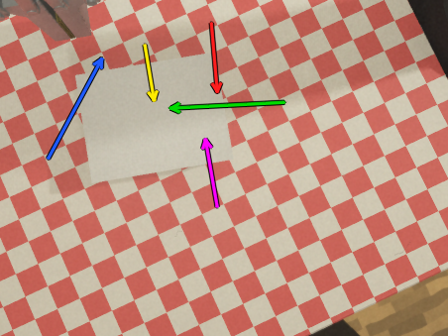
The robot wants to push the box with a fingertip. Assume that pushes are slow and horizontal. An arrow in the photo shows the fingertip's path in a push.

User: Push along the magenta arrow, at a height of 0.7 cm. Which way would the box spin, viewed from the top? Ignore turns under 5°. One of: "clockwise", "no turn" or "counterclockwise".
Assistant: counterclockwise

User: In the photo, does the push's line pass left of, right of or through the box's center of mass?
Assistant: Right of it

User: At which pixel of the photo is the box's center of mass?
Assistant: [155, 119]
